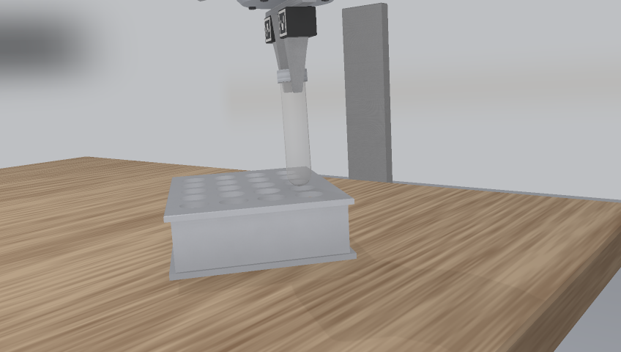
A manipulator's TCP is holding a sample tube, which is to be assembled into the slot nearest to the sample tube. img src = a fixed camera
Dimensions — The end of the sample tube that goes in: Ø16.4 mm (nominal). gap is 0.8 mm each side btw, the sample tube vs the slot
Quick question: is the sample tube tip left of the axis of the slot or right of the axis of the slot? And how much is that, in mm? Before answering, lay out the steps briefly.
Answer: Leading end at x=300, y=185, slot at x=302, y=187
Gap along the axis ≈ 1.8 mm
Pushed straight in, it lands at x=300, y=188
Its miss has a component of 1.9 px left
Scale that way ≈ 1.5 px/mm
Offset = 1.9 / 1.5 = 1.3 mm
Answer: 1.3 mm left

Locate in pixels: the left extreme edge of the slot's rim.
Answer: x=288, y=188

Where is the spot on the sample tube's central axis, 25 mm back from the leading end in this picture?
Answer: x=297, y=148

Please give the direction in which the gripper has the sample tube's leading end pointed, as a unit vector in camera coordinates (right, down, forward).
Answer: [0.07, 0.99, 0.11]

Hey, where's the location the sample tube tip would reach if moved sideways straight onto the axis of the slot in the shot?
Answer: x=302, y=185

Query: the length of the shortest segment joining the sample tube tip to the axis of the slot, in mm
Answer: 2.3
